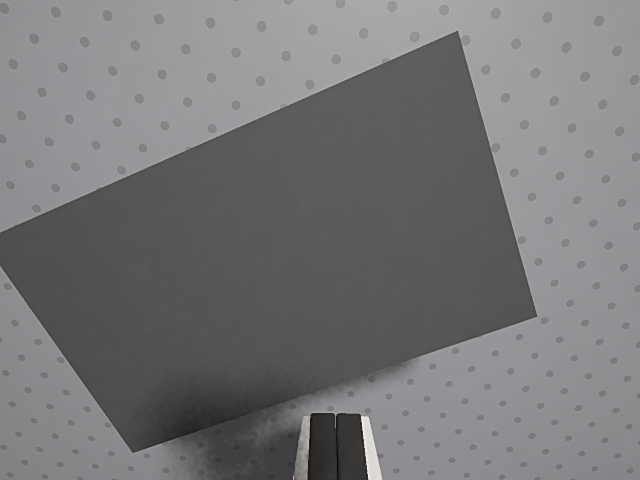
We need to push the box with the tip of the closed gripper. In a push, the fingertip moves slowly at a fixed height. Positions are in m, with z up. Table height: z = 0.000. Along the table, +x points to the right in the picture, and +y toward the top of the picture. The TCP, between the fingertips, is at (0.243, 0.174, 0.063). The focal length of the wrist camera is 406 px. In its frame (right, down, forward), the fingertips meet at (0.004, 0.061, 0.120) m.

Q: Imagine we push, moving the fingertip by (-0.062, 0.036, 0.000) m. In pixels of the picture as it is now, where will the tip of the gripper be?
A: (107, 338)

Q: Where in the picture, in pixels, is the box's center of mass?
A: (280, 236)

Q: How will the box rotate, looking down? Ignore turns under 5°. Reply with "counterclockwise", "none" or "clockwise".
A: clockwise

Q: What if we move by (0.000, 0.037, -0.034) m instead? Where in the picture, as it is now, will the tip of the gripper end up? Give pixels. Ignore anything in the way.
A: (334, 283)

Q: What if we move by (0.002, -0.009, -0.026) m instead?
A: (339, 407)
